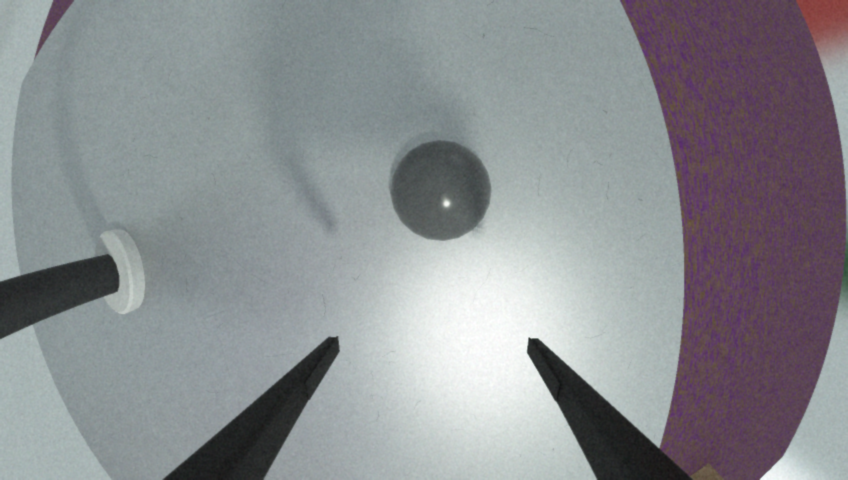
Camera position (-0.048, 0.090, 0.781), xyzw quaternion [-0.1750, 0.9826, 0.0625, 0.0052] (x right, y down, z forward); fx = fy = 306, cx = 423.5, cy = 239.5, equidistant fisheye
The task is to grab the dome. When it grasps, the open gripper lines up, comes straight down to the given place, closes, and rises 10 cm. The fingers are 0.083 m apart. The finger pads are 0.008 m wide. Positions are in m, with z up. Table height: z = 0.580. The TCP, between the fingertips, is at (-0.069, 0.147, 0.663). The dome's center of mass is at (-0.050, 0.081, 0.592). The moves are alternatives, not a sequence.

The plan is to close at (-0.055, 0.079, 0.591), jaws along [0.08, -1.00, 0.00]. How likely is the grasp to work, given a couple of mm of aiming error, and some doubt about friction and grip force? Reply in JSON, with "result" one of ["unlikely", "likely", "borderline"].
{"result": "likely"}

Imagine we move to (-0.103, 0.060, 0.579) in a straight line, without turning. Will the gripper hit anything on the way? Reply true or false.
true

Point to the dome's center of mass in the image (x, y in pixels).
(441, 189)

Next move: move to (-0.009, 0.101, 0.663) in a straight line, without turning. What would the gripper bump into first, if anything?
Nothing
